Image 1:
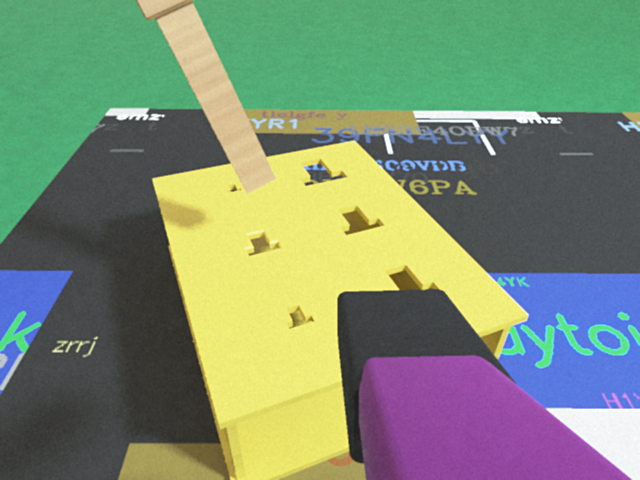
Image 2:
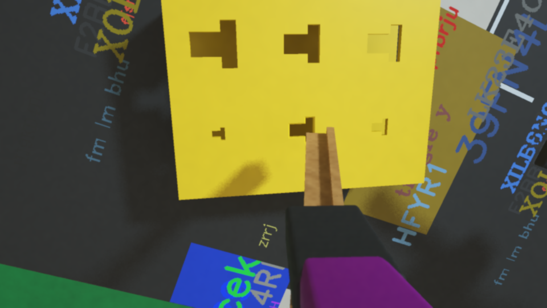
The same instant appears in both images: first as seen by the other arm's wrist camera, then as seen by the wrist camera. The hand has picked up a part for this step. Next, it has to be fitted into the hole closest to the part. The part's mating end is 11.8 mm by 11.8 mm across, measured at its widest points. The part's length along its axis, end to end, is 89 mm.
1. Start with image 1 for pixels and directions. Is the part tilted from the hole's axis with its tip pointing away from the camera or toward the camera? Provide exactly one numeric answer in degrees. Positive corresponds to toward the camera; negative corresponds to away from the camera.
+10

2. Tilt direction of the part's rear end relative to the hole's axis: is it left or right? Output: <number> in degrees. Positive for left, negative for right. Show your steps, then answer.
Tip at [258, 182]
50 mm back along its center line: [191, 47]
If it were straight, that would be at [246, 40]
The difference has a component of 57.6 px left
At about 3.28 px/mm, that's 57.6 / 3.28 = 17.6 mm
Its rear end leans asin(17.6 / 50) = 21° that way, so its tip points right
Answer: +21

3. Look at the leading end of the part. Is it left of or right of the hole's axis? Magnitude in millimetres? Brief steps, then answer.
Tip at [258, 182], hole at [260, 241]
Gap along the axis ≈ 28.8 mm
Pushed straight in, it lands at [263, 242]
Its miss has a component of 3.1 px right
Scale that way ≈ 2.49 px/mm
Offset = 3.1 / 2.49 = 1.2 mm
Answer: right, 1.2 mm

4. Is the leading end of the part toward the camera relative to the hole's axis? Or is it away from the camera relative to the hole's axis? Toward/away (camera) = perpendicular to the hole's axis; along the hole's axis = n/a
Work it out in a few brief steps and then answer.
Image 1: tip at [258, 182], hole at [260, 241]
Image 2: tip at [319, 138], hole at [301, 130]
Let g be the gap along the axis, d the offset away from image 1's camera, and s the offset to the right in image 1
s ≈ 1.2 mm
In image 1 it looks 21.9 mm out along the axis: 0.78 g + 0.62 d = 21.9
In image 2 it looks 8.5 mm out along the axis: 0.28 g - 0.89 d - 0.36 s = 8.5
Solving: g = 28.8 mm, d = -1.0 mm
Answer: toward
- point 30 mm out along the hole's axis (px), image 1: [254, 178]
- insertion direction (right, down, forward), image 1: [-0.01, 0.78, 0.62]
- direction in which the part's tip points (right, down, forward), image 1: [0.36, 0.79, 0.49]
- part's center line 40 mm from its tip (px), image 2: [321, 194]
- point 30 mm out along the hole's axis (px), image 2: [317, 141]
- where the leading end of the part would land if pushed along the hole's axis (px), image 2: [304, 128]

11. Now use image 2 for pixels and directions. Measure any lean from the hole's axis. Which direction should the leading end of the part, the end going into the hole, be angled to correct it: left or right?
left

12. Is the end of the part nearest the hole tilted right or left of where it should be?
right

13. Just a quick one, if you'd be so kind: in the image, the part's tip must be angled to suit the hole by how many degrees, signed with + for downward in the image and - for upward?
+18°

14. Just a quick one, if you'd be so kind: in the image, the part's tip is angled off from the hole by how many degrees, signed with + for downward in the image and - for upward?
-18°
